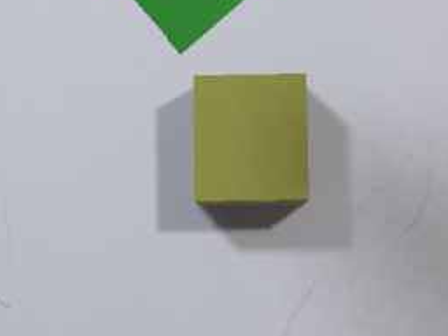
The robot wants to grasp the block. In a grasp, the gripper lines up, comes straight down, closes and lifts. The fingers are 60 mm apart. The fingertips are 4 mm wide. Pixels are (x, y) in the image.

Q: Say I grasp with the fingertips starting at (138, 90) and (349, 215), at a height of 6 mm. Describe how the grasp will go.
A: It's held firmly, and lifts cleanly.
